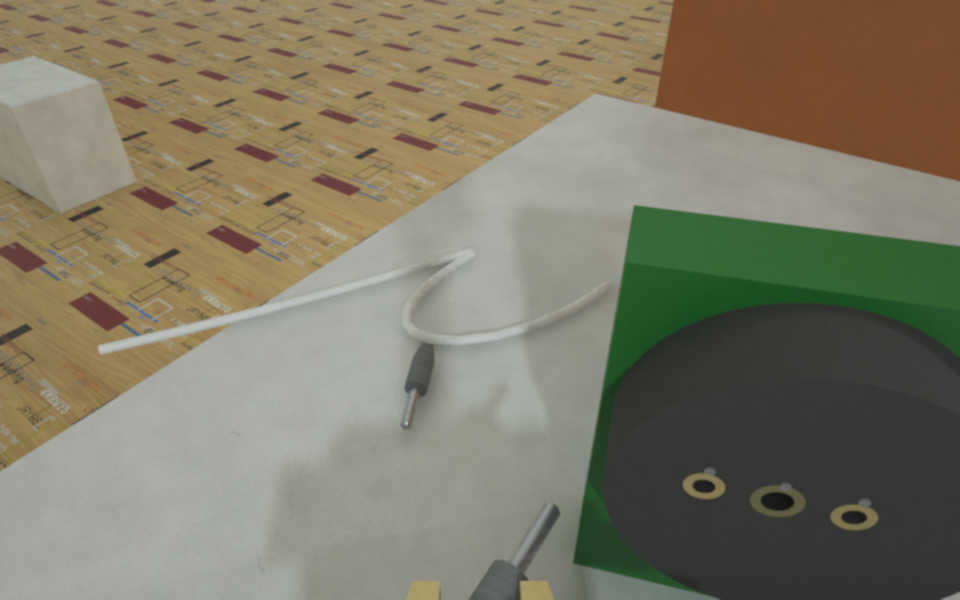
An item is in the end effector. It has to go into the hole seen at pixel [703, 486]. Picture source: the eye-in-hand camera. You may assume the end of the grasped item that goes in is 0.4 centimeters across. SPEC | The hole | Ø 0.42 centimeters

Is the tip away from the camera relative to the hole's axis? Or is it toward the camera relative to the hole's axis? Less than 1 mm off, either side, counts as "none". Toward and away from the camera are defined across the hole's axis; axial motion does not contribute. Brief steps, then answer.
Tip at (553, 507), hole at (703, 486)
Gap along the axis ≈ 0.6 mm
Pushed straight in, it lands at (553, 505)
Its miss has a component of 43.3 px away from the camera
Scale that way ≈ 2.99 px/mm
Offset = 43.3 / 2.99 = 14.5 mm
=> away
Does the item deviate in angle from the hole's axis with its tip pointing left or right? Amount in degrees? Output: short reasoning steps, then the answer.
Tip at (553, 507)
20 mm back along its center line: (505, 583)
If it were straight, that would be at (536, 596)
The difference has a component of 31.6 px left
At about 5.2 px/mm, that's 31.6 / 5.2 = 6.1 mm
Its tail end leans asin(6.1 / 20) = 18° that way, so its tip points right
=> right, 18°
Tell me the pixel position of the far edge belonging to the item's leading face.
(553, 511)
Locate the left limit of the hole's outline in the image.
(692, 484)
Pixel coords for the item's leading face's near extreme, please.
(553, 503)
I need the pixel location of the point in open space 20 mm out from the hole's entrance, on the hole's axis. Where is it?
(705, 585)
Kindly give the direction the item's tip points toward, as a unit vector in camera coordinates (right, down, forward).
[0.54, -0.52, 0.66]
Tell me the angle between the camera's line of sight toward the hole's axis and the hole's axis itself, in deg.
53°
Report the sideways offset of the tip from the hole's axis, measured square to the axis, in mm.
32.4 mm
